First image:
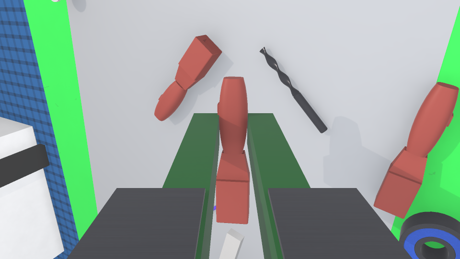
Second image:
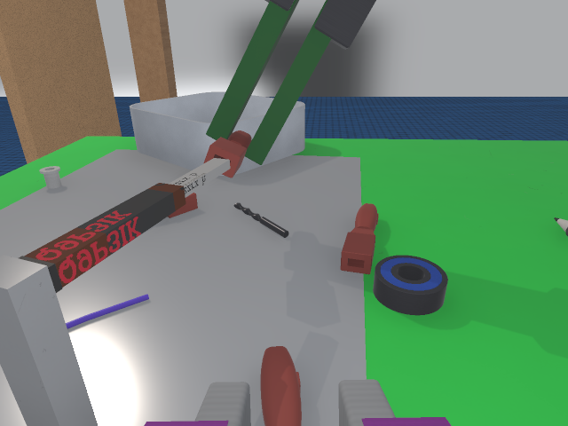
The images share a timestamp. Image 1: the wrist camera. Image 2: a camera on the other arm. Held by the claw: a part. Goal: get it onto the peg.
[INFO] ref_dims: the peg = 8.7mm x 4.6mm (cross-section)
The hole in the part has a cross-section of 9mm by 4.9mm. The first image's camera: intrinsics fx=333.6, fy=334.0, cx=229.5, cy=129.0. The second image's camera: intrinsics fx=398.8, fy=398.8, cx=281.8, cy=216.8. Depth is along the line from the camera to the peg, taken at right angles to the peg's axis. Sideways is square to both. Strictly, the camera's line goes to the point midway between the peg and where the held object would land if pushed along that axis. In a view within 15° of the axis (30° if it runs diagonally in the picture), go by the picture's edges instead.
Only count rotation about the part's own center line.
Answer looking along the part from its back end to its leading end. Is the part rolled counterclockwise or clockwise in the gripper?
clockwise
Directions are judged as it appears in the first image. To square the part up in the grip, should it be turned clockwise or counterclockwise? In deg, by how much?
counterclockwise, 6°
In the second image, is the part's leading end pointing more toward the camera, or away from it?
toward
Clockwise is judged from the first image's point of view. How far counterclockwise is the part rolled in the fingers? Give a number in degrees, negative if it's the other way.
-6
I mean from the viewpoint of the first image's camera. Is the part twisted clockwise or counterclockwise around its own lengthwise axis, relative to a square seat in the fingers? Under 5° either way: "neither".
clockwise
